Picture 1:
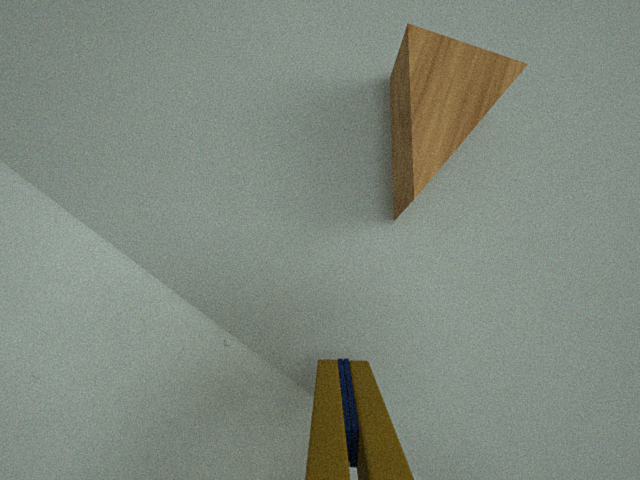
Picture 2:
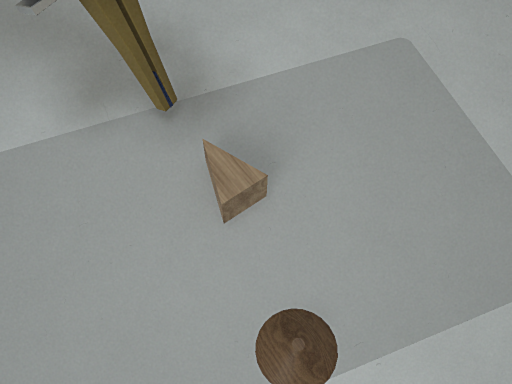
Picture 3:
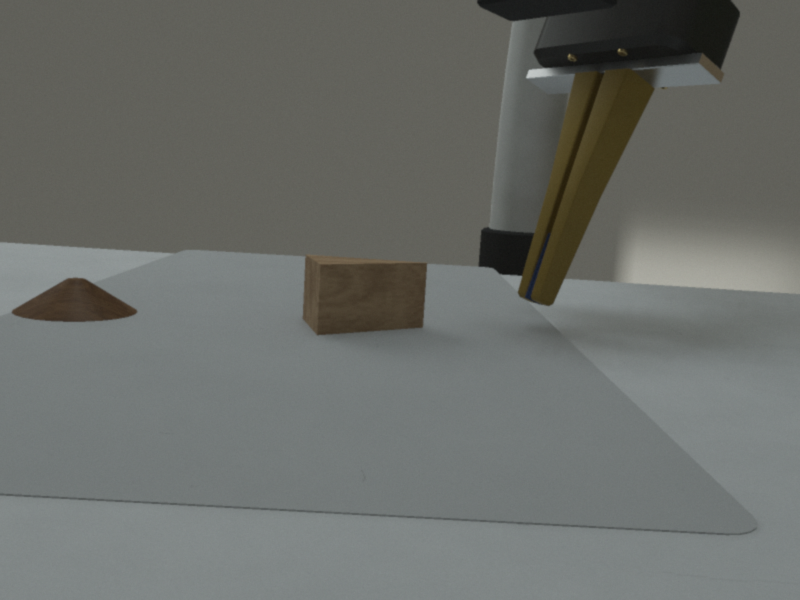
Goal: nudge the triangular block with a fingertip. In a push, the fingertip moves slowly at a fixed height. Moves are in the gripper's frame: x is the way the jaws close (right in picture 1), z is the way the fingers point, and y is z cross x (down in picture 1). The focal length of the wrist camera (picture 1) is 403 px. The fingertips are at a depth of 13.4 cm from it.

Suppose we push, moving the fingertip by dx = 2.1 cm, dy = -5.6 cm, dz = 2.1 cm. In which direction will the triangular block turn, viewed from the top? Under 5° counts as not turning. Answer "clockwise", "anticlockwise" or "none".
none

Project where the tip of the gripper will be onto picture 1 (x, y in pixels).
[404, 199]

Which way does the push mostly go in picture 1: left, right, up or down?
up
